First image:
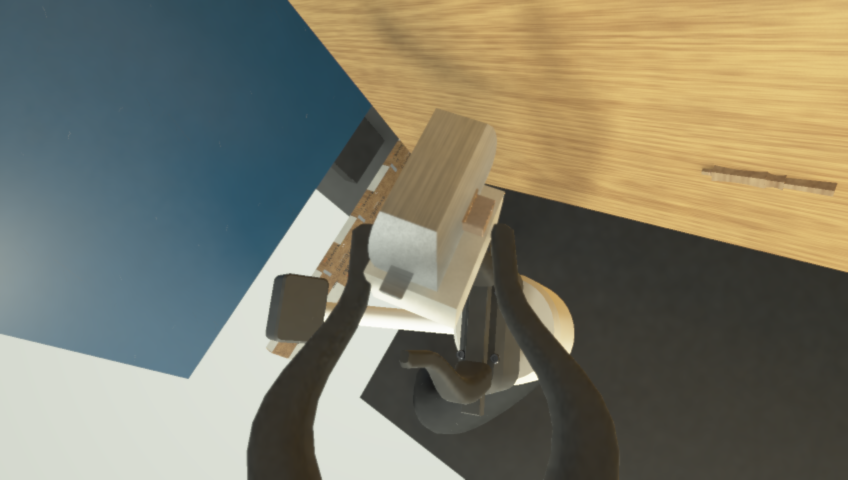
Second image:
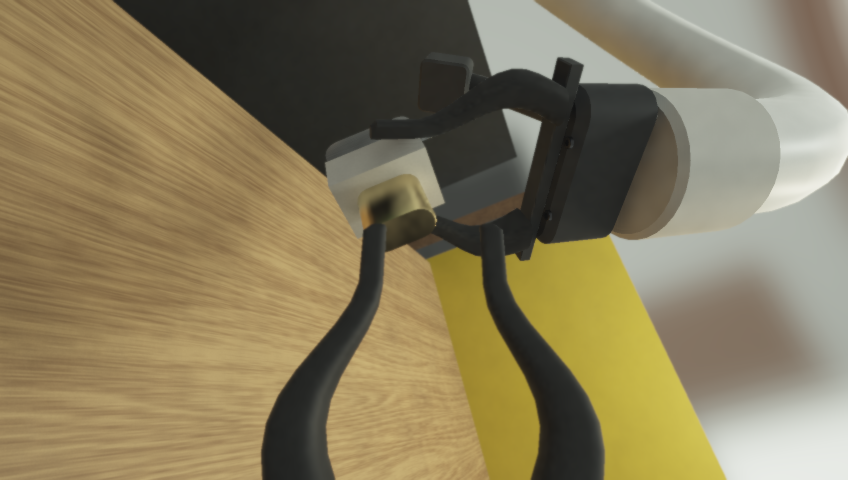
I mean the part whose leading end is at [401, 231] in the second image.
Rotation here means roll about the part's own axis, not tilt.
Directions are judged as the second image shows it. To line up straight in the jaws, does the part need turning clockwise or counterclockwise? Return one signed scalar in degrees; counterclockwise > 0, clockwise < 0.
-22.8

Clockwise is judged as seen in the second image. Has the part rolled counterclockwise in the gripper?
Yes

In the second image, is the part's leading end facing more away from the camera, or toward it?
Toward

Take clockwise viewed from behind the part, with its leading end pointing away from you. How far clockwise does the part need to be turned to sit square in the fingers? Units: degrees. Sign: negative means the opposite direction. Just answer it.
-22.8

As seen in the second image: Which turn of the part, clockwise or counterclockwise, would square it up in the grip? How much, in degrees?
Clockwise, 22.8 degrees
